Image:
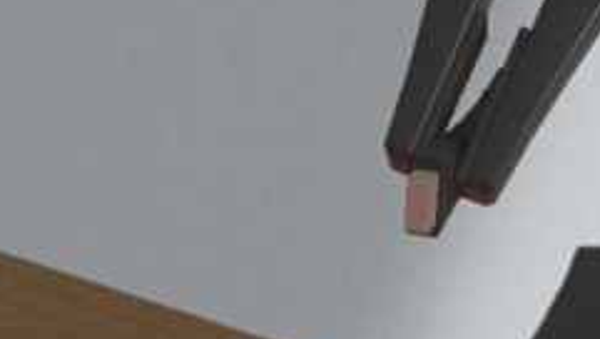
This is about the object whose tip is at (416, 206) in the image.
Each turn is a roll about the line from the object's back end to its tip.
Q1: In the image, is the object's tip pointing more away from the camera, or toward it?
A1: toward

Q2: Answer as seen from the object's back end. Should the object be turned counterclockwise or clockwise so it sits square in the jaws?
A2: counterclockwise
